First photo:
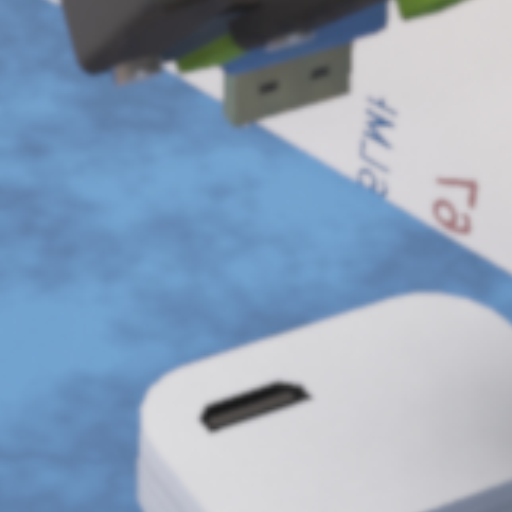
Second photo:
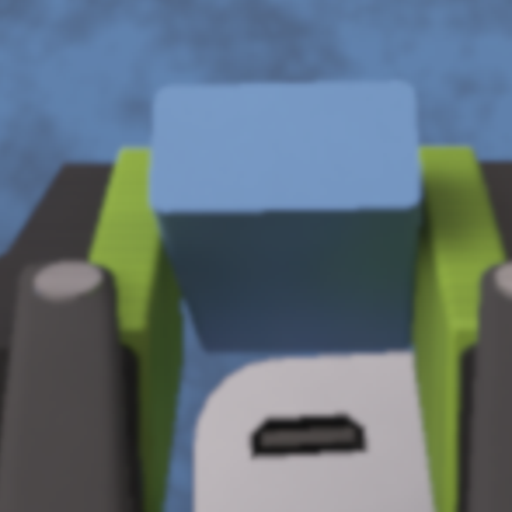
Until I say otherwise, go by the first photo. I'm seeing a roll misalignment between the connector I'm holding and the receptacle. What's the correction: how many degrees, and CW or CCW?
3° CCW

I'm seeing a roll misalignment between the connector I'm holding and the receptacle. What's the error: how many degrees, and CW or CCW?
3° CW

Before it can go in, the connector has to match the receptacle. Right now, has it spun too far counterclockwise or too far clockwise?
clockwise
